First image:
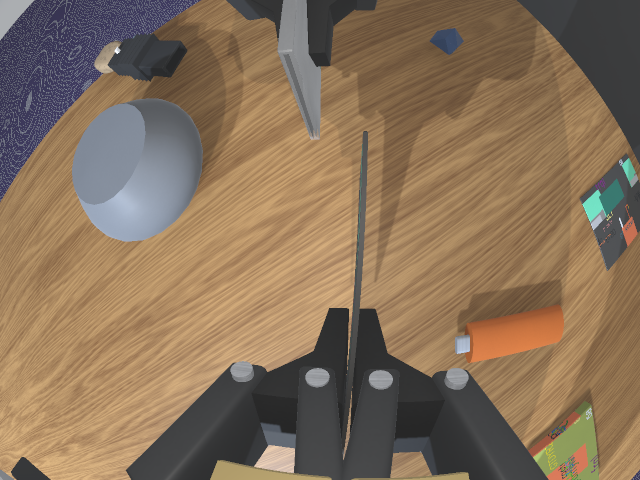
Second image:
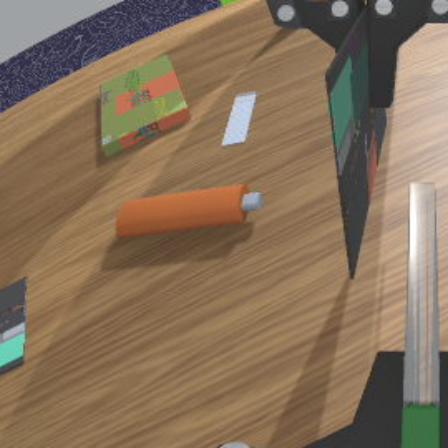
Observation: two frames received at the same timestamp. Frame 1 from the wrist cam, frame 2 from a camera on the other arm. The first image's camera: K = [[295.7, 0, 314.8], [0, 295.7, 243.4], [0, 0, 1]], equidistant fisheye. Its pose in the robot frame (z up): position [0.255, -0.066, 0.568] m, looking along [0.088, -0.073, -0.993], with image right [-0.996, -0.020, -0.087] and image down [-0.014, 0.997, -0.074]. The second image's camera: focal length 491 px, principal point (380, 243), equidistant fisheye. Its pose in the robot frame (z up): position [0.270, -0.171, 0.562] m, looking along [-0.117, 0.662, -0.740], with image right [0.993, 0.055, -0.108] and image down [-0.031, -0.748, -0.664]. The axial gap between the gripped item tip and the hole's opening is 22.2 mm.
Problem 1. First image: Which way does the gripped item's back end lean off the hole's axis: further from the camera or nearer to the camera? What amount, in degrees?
6.4° further
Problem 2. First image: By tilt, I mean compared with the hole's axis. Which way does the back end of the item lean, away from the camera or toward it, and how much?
Away from the camera, 6.4 degrees.
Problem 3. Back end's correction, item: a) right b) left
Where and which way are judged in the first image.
a
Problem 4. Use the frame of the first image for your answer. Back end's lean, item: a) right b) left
b
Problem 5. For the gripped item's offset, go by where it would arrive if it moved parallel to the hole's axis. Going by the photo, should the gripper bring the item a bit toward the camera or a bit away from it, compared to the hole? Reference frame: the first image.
A bit away from the camera, 8.8 mm.
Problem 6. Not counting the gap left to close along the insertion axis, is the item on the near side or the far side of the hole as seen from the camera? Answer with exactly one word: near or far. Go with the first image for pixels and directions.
near
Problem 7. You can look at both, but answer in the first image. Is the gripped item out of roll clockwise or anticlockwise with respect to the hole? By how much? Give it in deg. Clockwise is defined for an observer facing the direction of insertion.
0.4° anticlockwise
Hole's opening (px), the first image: (304, 106)
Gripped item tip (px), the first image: (362, 162)
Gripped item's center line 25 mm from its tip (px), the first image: (358, 255)
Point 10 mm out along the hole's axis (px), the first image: (303, 134)
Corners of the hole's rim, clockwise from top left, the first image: (284, 56), (289, 56), (316, 137), (312, 137)
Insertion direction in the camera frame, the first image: [0.02, -1.00, 0.05]
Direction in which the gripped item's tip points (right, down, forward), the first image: [0.05, -1.00, -0.07]
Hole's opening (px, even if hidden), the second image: (423, 295)
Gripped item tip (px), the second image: (340, 191)
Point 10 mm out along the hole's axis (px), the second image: (423, 256)
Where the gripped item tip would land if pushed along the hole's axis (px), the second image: (327, 270)
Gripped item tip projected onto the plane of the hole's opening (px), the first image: (360, 92)
